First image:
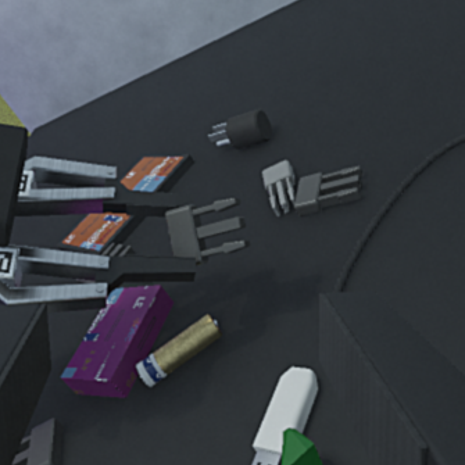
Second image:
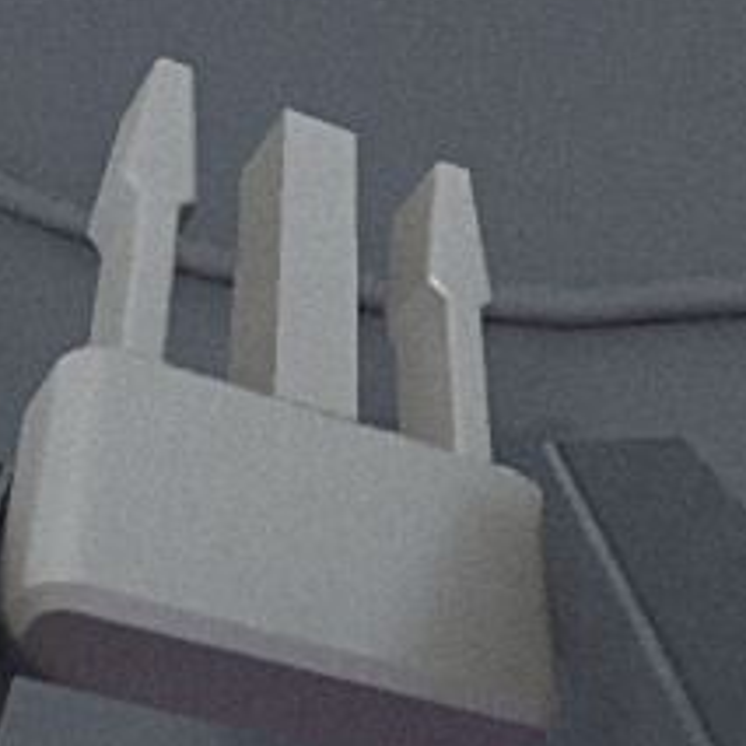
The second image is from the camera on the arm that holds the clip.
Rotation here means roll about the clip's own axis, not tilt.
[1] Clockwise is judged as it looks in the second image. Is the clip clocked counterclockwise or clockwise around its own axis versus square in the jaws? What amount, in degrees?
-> Clockwise, 27°
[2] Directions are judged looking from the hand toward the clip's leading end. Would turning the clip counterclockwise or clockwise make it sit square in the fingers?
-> Counterclockwise
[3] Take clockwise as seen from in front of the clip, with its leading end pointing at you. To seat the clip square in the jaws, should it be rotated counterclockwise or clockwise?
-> Clockwise
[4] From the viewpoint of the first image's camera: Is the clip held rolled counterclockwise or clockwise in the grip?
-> Counterclockwise
